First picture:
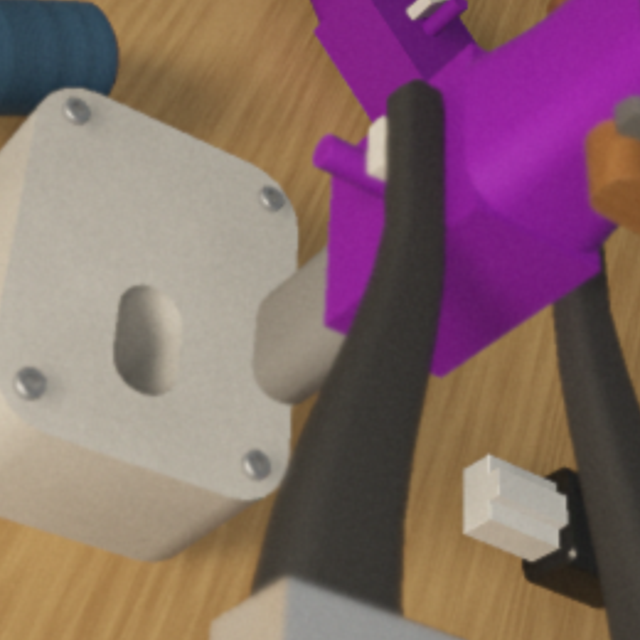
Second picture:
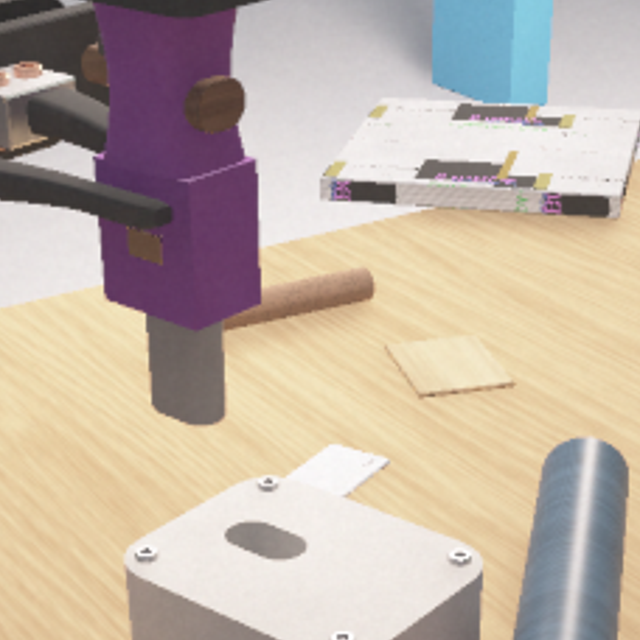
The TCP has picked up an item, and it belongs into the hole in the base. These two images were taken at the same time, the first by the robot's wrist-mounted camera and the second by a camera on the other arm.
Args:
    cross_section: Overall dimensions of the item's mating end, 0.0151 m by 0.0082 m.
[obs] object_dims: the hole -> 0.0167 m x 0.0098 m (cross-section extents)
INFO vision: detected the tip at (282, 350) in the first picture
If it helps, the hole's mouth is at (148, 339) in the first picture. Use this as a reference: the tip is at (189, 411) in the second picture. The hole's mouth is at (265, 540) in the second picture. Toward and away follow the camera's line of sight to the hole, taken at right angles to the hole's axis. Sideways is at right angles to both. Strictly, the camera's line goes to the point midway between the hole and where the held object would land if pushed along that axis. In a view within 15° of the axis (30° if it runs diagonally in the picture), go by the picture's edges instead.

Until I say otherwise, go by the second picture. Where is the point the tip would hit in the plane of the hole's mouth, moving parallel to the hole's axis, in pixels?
(196, 531)

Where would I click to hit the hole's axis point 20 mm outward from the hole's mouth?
(262, 441)

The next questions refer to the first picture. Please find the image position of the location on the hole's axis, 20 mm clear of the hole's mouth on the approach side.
(229, 268)

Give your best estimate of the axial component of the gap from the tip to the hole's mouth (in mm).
24.5

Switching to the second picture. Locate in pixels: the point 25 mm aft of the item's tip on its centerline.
(181, 275)

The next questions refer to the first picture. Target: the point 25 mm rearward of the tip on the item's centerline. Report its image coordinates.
(411, 249)

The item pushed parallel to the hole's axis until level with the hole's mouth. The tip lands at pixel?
(175, 432)

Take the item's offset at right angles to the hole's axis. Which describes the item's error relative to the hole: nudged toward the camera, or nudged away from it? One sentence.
It's nudged toward the camera.

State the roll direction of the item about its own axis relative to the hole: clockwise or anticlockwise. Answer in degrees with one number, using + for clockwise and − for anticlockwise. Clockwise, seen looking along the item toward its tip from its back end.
2

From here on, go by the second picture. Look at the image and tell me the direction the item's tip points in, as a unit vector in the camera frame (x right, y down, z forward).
[0.02, 0.85, 0.52]

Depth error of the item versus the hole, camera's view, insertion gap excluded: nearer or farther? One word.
farther

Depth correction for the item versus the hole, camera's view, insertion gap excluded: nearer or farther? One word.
nearer
